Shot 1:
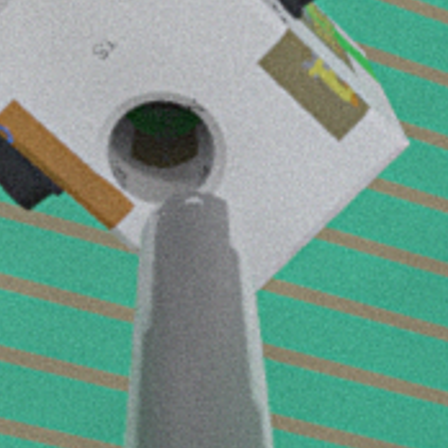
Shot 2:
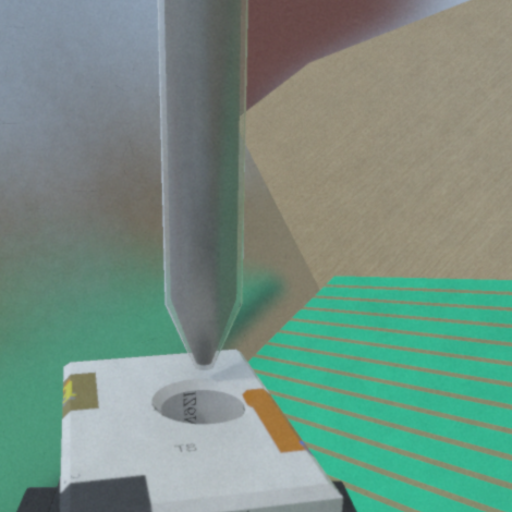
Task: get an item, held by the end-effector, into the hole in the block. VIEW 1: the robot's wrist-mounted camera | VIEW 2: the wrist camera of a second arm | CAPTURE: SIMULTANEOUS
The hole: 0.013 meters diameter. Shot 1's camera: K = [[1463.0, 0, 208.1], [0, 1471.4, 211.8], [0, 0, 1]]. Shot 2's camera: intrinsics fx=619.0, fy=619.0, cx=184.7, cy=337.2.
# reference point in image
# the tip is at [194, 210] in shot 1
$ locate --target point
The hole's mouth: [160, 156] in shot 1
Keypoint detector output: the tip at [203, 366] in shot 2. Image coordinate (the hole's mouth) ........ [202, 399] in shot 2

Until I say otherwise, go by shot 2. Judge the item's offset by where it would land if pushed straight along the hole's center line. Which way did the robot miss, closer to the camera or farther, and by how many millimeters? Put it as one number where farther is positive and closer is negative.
+7.2 mm
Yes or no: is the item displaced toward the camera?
No
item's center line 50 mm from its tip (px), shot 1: [197, 404]
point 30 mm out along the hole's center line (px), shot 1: [155, 244]
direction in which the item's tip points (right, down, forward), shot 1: [-0.02, -0.34, 0.94]
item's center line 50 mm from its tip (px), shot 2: [202, 27]
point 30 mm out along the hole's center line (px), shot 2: [201, 202]
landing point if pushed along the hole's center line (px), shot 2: [203, 380]
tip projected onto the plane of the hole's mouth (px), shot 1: [194, 203]
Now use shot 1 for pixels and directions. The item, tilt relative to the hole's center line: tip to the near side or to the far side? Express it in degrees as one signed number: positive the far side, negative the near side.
-1
